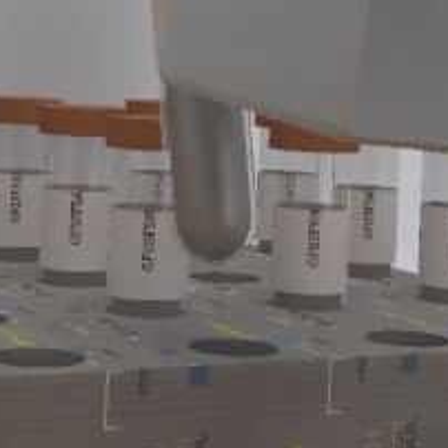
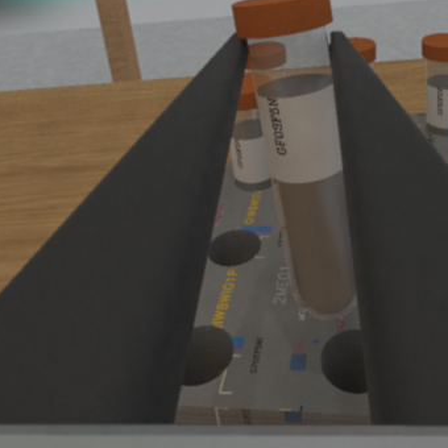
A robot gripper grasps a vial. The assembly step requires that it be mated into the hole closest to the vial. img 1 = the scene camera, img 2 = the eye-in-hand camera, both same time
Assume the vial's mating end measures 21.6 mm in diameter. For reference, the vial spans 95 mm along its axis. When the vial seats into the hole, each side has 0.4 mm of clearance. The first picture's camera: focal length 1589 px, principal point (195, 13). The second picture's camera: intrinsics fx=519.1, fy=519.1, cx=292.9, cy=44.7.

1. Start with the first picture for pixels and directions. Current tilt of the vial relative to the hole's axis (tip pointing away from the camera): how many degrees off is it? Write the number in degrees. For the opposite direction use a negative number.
-3

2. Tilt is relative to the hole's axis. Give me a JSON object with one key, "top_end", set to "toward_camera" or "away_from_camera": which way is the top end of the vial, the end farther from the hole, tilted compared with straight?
{"top_end": "away_from_camera"}

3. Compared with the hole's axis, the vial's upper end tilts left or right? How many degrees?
7° left

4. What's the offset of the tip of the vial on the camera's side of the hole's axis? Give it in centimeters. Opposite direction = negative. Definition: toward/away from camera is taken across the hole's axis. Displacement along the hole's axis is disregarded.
0.38

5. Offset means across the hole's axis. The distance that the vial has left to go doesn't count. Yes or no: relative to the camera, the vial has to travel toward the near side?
No
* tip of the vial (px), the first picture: (216, 263)
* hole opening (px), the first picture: (233, 347)
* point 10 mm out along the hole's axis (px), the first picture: (235, 306)
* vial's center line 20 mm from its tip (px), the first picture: (210, 180)
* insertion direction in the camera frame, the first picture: [-0.05, 1.00, -0.02]
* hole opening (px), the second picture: (356, 359)
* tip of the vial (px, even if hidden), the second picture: (332, 309)
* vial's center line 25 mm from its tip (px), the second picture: (319, 234)
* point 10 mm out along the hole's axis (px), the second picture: (354, 334)
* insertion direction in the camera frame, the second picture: [0.09, 0.95, 0.31]
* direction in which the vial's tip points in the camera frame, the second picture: [0.16, 0.97, 0.19]
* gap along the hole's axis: 2.06 cm
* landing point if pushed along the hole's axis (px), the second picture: (336, 361)
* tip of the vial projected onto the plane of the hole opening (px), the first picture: (213, 349)

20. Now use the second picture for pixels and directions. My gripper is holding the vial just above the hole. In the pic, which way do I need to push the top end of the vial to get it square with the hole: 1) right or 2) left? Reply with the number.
1
